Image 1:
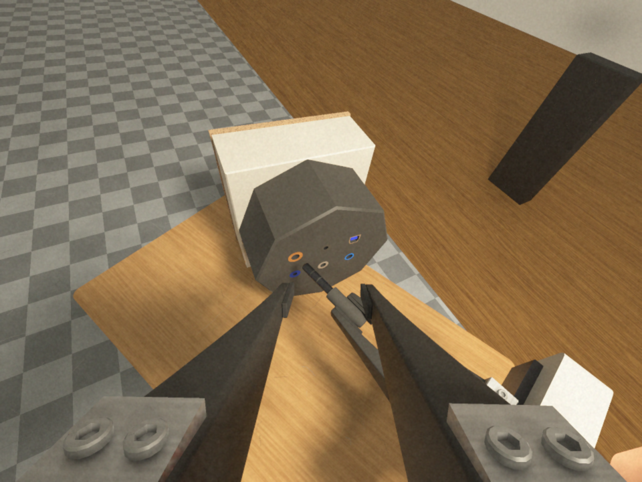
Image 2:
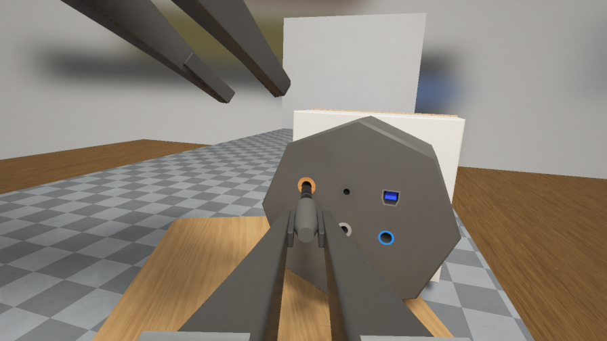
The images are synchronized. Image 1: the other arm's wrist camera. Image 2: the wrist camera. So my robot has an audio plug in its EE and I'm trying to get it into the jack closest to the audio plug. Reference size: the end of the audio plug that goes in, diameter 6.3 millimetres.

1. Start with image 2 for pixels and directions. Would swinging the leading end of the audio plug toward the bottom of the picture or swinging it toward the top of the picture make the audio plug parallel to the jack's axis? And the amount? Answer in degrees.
Down, 1°
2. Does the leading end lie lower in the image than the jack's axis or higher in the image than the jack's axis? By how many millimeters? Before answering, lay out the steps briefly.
Leading end at [306, 189], jack at [306, 186]
Gap along the axis ≈ 10.4 mm
Pushed straight in, it lands at [311, 185]
Its miss has a component of 1.3 px toward the top of the picture
Scale that way ≈ 1.48 px/mm
Offset = 1.3 / 1.48 = 0.9 mm
Final answer: Higher, 0.9 mm
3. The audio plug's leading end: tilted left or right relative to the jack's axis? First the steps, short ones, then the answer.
Leading end at [306, 189]
50 mm back along its center line: [306, 223]
If it were straight, that would be at [270, 218]
The difference has a component of 33.8 px right
At about 2.04 px/mm, that's 33.8 / 2.04 = 16.6 mm
Its rear end leans asin(16.6 / 50) = 19° that way, so its leading end points left
Final answer: Left
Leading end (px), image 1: [304, 265]
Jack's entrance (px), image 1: [295, 257]
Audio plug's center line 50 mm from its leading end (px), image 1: [350, 312]
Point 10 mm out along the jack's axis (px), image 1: [299, 267]
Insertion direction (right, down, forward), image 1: [-0.40, -0.76, 0.52]
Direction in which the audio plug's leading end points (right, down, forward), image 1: [-0.68, -0.63, 0.38]
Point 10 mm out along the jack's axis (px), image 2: [301, 190]
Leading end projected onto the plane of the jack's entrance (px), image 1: [299, 255]
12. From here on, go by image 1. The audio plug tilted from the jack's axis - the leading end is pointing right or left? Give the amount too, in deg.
Left, 19°
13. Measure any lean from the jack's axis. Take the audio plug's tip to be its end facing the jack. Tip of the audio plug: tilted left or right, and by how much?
Left by 19°
